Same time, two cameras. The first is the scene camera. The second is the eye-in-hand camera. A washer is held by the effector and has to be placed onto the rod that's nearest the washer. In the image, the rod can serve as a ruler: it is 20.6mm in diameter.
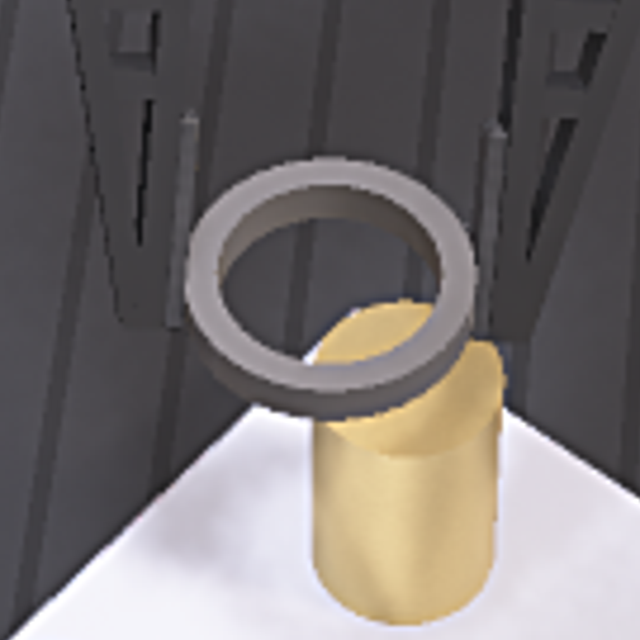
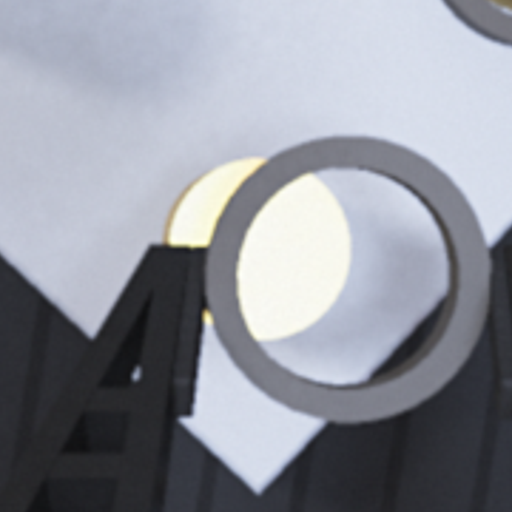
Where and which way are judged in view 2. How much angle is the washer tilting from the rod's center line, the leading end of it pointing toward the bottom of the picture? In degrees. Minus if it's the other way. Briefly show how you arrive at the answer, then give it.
Leading end at [343, 276]
10 mm back along its center line: [356, 280]
If it were straight, that would be at [356, 280]
The difference has a component of 0.0 px toward the bottom of the picture
At about 9.71 px/mm, that's 0.0 / 9.71 = 0.0 mm
Its rear end leans asin(0.0 / 10) = 0° that way
Answer: 0
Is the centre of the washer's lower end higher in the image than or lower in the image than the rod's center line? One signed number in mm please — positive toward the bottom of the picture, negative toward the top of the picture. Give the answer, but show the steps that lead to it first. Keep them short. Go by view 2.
Leading end at [343, 276], rod at [260, 249]
Gap along the axis ≈ 10.1 mm
Pushed straight on, it lands at [330, 272]
Its miss has a component of 23.3 px toward the bottom of the picture
Scale that way ≈ 8.69 px/mm
Offset = 23.3 / 8.69 = 2.7 mm
Answer: 2.7
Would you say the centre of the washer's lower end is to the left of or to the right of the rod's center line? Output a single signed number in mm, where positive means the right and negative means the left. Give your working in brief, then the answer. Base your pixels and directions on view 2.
Leading end at [343, 276], rod at [260, 249]
Gap along the axis ≈ 10.1 mm
Pushed straight on, it lands at [330, 272]
Its miss has a component of 70.3 px to the right
Scale that way ≈ 8.64 px/mm
Offset = 70.3 / 8.64 = 8.1 mm
Answer: 8.1
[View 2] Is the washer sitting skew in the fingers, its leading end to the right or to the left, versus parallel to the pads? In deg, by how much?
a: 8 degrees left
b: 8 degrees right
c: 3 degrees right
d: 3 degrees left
a
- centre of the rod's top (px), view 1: [407, 378]
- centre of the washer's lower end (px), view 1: [329, 305]
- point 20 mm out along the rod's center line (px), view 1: [410, 264]
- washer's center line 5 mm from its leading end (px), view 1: [329, 276]
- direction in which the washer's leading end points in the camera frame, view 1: [0.05, 0.62, 0.78]
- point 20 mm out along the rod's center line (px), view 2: [277, 255]
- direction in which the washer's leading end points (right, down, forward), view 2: [-0.15, -0.03, 0.99]
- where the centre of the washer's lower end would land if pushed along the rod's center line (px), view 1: [328, 362]
